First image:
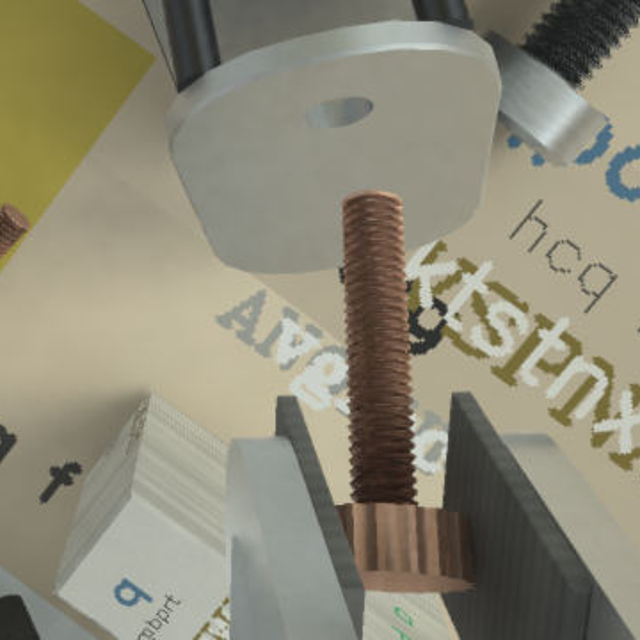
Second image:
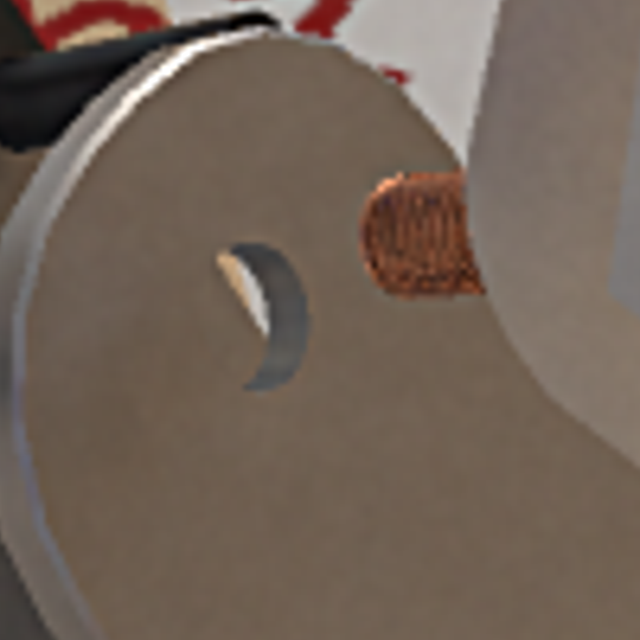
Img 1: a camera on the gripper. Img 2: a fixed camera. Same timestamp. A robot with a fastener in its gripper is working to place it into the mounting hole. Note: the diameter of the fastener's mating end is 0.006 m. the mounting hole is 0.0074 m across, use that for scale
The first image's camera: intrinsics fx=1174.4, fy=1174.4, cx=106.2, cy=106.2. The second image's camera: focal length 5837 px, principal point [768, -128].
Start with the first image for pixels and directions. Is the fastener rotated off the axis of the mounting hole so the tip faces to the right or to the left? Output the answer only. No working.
Right

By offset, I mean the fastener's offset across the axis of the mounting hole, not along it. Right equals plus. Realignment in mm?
-1.2 mm

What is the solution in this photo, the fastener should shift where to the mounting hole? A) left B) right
A

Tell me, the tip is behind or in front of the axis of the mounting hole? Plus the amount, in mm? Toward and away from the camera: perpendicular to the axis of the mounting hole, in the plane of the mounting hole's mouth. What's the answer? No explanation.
2.5 mm in front

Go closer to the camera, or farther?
Farther.

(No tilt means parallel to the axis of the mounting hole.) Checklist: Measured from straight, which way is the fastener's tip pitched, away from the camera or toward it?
The tip is pitched 4° away from the camera.

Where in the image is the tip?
[371, 201]

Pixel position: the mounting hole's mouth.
[338, 113]

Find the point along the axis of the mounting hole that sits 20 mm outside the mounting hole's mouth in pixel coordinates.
[382, 295]

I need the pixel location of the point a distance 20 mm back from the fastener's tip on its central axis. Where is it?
[380, 404]

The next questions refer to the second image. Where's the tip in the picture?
[405, 237]

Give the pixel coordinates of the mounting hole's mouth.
[255, 316]

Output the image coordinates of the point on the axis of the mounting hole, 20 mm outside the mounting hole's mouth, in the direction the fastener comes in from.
[557, 271]

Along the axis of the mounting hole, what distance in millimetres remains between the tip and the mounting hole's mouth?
11.2 mm

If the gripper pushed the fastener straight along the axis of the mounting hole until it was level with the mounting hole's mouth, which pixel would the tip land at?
[239, 263]

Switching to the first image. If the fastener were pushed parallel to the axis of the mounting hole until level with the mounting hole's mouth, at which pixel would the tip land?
[346, 100]

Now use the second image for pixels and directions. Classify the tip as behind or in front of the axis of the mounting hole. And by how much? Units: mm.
0.6 mm in front

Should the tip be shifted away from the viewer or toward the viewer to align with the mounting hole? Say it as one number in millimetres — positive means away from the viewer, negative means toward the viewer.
0.6
